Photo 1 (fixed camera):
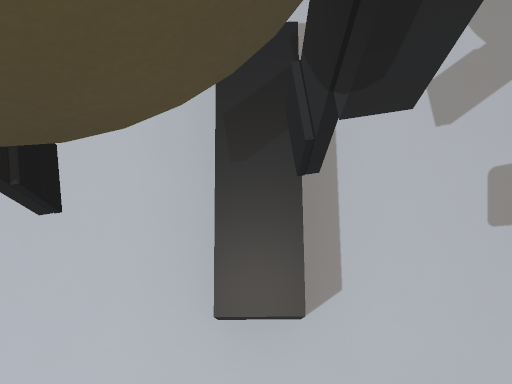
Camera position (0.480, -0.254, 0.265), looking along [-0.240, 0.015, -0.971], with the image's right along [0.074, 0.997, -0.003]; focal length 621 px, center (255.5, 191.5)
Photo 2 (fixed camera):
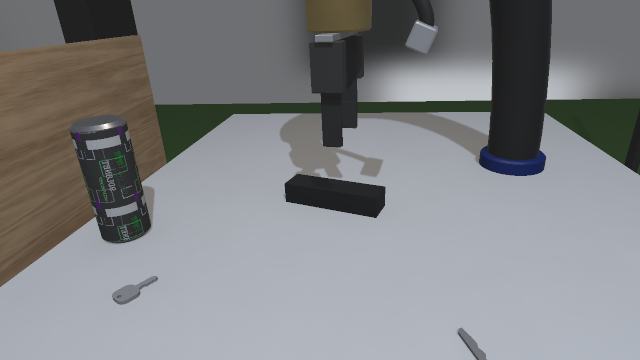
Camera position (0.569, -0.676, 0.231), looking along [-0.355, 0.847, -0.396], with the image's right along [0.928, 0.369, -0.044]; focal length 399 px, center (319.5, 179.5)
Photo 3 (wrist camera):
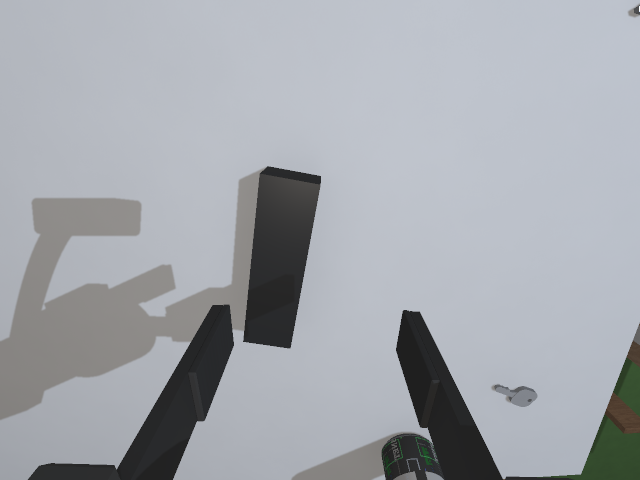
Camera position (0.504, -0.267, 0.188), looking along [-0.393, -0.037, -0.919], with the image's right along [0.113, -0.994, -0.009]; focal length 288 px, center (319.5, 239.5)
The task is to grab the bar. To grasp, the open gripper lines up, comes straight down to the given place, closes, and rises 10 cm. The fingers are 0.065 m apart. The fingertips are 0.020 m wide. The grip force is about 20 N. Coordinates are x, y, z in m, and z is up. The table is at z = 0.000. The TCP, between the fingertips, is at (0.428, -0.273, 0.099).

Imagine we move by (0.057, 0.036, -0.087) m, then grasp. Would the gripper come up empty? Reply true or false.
true
